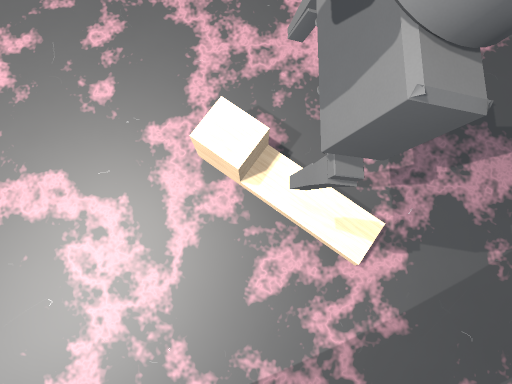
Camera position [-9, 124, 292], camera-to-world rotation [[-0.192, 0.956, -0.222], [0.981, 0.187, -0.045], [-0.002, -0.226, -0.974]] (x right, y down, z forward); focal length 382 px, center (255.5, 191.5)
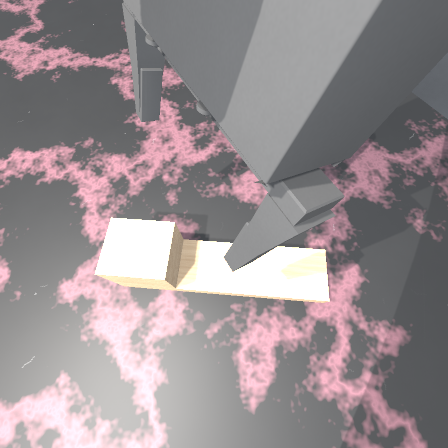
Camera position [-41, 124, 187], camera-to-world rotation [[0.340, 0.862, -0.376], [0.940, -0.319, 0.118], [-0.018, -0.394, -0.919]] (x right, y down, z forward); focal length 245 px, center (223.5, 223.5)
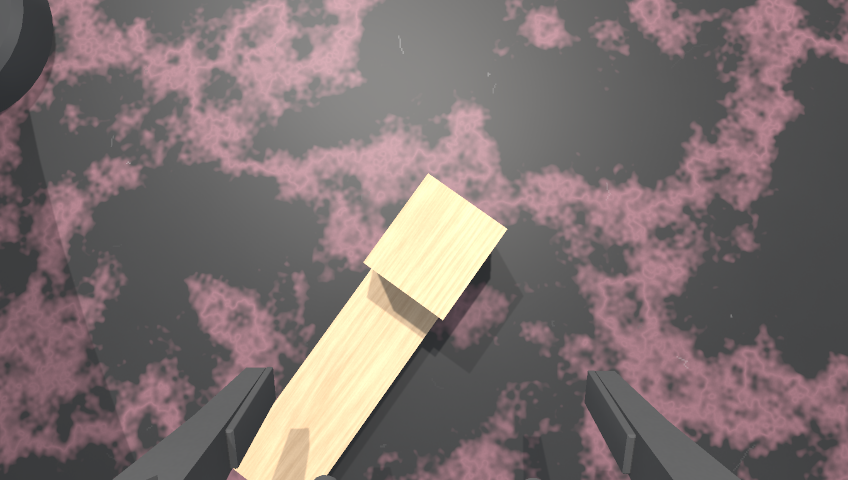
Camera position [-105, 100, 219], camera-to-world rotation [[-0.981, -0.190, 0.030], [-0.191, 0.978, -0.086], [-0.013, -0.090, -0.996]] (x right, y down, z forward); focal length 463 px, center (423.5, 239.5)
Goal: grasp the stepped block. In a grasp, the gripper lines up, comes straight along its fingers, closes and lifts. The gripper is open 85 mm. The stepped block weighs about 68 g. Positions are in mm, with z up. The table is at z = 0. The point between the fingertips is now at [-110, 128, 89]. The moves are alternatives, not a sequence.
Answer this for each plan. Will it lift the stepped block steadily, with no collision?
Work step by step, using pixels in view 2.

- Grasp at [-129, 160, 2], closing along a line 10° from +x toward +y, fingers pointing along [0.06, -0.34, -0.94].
Open fingertips: [209, 171] and [260, 248]
Their height above the table: 2 mm
Way in: a finger hits the stepped block at [275, 246].
Answer: No

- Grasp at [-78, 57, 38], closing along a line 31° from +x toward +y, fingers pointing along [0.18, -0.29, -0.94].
Open fingertips: [55, 261] and [149, 359]
Their height above the table: 38 mm
Way in: clear.
Between the pads: nothing. They close 4 mm to the side of it.
Answer: No

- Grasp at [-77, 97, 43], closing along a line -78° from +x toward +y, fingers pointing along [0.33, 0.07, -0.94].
Open fingertips: [96, 324] and [227, 246]
Their height above the table: 43 mm
Way in: clear.
The fingers overlap it by 4 mm from their tips.
They meet a corner or a slope.
That's too steep for friction to hold.
Answer: No
